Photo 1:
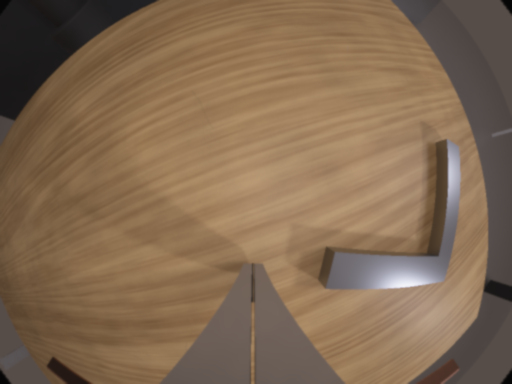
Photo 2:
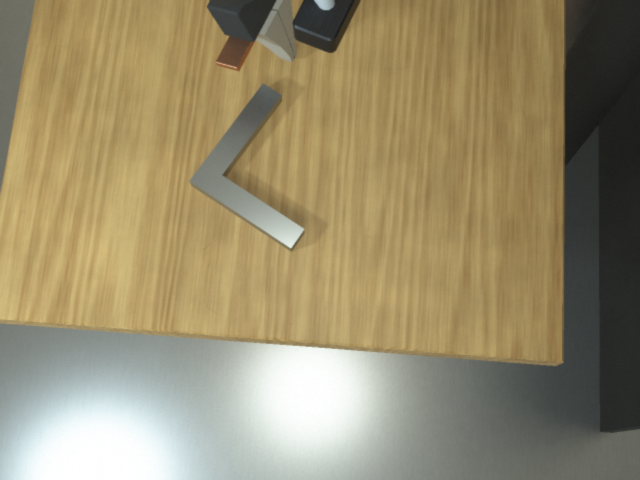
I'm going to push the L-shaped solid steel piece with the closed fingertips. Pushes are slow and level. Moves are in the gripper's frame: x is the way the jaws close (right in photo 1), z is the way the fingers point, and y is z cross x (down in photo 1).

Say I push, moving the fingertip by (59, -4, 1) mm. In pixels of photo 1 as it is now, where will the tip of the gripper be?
(352, 259)

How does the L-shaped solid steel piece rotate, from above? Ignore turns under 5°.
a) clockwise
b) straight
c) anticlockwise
b
